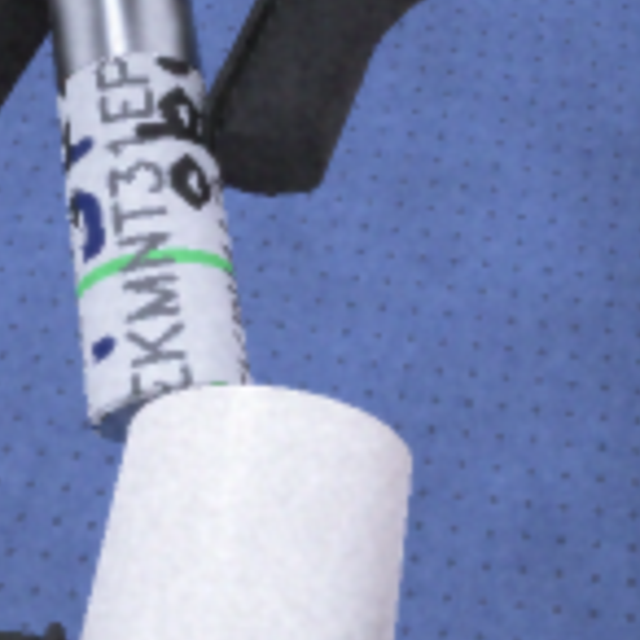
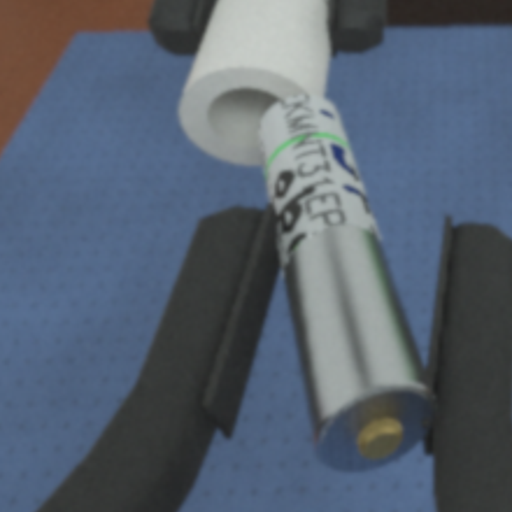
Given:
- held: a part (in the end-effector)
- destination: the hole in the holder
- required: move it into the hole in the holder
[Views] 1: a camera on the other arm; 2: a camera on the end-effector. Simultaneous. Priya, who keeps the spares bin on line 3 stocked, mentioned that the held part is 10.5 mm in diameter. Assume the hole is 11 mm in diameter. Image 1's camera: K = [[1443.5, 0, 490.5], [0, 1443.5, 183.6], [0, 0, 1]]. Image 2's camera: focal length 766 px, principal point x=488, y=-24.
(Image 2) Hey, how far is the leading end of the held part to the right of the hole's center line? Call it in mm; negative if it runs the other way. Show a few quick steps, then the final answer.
Tip at x=299, y=127, hole at x=250, y=118
Gap along the axis ≈ 1.9 mm
Pushed straight in, it lands at x=301, y=116
Its miss has a component of 49.4 px to the right
Scale that way ≈ 7.73 px/mm
Offset = 49.4 / 7.73 = 6.4 mm
Final answer: +6.4
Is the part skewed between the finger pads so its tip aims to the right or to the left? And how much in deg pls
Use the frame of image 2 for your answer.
Left, 25°
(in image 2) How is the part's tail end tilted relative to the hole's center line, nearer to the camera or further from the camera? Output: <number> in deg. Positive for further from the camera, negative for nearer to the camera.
-12
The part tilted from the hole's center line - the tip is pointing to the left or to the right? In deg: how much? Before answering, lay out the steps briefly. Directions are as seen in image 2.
Tip at x=299, y=127
30 mm back along its center line: x=344, y=302
If it were straight, that would be at x=259, y=345
The difference has a component of 72.4 px to the right
At about 10.25 px/mm, that's 72.4 / 10.25 = 7.1 mm
Its tail end leans asin(7.1 / 30) = 14° that way, so its tip points to the left
Final answer: Left, 14°
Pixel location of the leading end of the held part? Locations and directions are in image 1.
x=174, y=418
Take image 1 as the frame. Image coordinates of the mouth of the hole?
x=271, y=452
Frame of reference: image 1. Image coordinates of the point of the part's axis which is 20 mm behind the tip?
x=140, y=154
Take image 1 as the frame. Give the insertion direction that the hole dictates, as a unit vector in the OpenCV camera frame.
[-0.06, 0.81, -0.59]
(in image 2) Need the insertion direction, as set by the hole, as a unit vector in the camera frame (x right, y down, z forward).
[-0.07, -0.56, 0.83]
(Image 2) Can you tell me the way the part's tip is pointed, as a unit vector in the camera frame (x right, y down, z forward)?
[-0.36, -0.41, 0.84]
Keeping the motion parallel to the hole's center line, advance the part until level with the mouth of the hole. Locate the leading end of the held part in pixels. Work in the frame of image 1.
x=168, y=445
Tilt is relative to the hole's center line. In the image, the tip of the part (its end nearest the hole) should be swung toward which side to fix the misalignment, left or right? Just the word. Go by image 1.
left
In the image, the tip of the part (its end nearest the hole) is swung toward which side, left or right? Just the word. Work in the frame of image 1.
right
